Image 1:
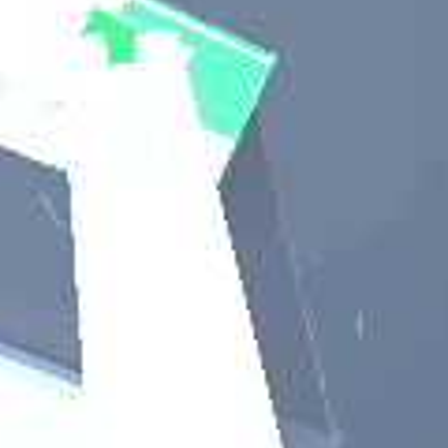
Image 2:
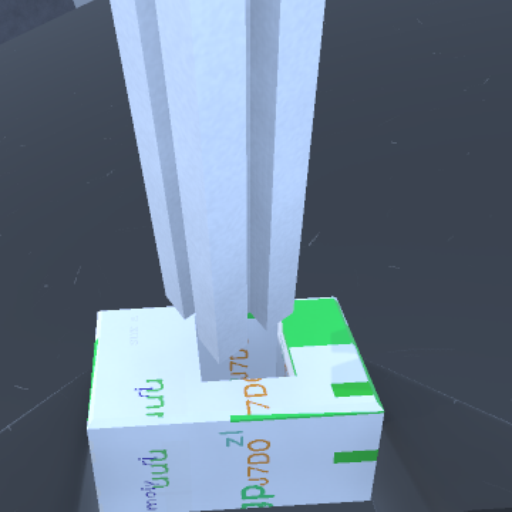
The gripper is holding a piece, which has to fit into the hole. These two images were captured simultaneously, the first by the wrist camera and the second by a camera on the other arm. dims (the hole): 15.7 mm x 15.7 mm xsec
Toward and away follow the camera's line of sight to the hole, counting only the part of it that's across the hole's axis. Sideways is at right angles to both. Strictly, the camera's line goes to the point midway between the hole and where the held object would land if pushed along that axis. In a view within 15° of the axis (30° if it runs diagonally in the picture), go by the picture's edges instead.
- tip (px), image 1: (121, 87)
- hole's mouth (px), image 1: (120, 78)
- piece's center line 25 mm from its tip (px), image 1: (134, 174)
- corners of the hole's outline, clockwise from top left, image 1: (94, 3), (193, 49), (146, 152), (46, 108)
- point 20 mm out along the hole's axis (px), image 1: (163, 99)
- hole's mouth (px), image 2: (242, 344)
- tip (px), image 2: (228, 304)
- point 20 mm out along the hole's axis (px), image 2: (243, 250)
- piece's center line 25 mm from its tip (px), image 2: (223, 212)
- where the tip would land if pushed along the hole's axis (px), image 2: (228, 348)
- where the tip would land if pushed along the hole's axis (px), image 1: (101, 77)

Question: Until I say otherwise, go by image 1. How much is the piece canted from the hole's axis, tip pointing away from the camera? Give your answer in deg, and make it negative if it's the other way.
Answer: +3

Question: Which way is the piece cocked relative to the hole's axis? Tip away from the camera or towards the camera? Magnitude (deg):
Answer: 3° away

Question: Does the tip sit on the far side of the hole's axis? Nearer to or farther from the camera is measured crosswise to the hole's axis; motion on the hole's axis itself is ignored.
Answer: no

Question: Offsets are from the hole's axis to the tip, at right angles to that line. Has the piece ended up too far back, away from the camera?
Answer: No

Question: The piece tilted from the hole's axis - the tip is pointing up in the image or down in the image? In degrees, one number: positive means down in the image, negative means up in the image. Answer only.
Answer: -20

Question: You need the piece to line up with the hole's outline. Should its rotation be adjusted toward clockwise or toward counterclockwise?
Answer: It should be adjusted toward clockwise.

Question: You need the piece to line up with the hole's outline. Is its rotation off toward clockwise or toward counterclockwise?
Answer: It's off toward counterclockwise.
